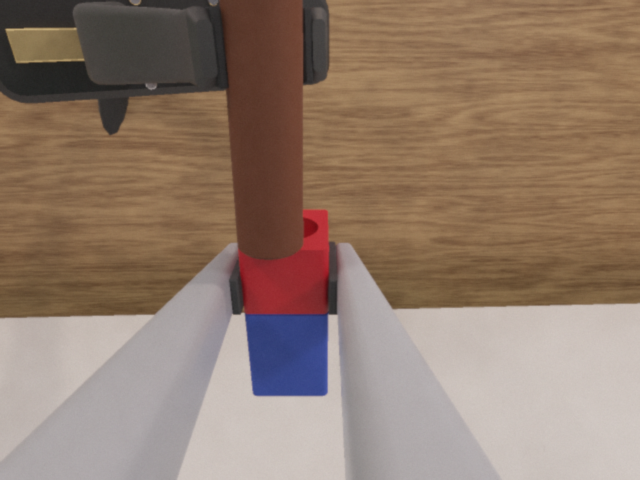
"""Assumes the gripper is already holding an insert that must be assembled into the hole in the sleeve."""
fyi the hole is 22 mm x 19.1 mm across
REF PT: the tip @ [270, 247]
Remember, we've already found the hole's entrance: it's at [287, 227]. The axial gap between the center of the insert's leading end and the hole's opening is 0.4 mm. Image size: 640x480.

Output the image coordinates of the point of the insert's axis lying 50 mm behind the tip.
[263, 43]
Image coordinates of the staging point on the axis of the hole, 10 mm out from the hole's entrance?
[285, 196]
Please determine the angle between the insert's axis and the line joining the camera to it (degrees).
65°
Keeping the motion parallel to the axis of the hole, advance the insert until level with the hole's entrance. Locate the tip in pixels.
[270, 248]
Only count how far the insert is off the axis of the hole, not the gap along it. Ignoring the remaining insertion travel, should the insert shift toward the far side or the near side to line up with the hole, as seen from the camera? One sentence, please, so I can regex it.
It should shift toward the far side.
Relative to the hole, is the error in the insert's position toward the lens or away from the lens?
Toward the lens
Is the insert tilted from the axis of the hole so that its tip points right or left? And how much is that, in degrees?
Left, 1°
